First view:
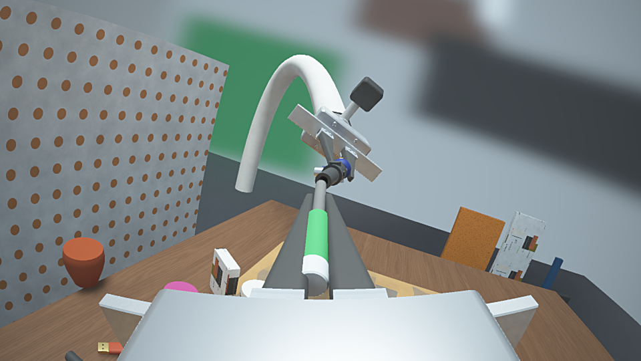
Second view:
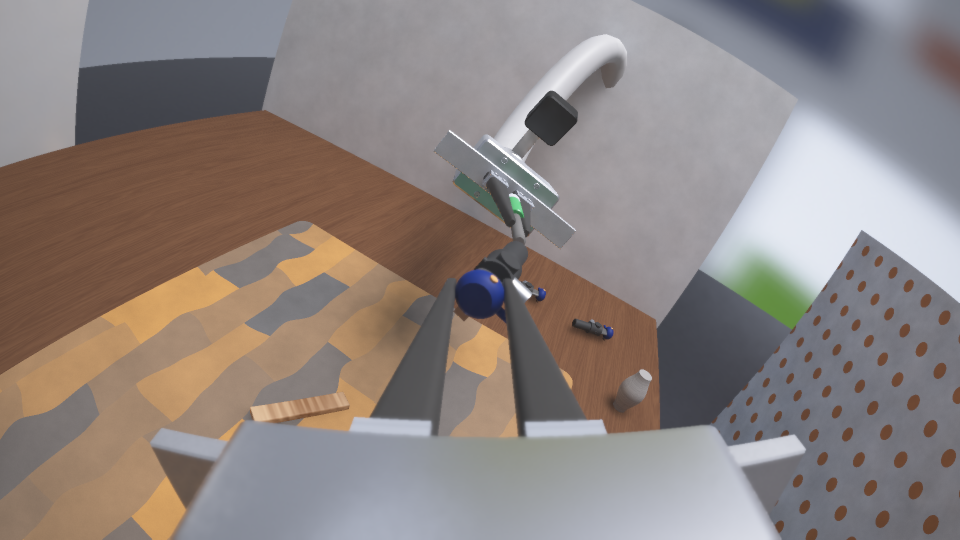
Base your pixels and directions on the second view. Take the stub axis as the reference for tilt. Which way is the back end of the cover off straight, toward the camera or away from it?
Toward the camera, by 6°.
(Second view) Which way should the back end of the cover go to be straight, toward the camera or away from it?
Away from the camera, by 6°.
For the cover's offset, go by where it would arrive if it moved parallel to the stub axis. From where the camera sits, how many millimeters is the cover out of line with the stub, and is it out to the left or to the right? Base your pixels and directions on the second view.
2.8 mm, to the left
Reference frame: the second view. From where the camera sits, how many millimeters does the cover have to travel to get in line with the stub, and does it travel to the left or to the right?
2.8 mm, to the right
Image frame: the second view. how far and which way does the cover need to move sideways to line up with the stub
2.8 mm right
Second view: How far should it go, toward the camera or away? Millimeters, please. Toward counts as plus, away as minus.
+1.1 mm
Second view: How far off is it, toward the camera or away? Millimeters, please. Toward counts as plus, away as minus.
-1.1 mm
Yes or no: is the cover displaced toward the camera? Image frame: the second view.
No
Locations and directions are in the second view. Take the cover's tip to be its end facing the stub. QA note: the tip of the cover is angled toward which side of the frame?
Right
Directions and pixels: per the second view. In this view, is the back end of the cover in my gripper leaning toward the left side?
Yes
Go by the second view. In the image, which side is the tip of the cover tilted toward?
Right
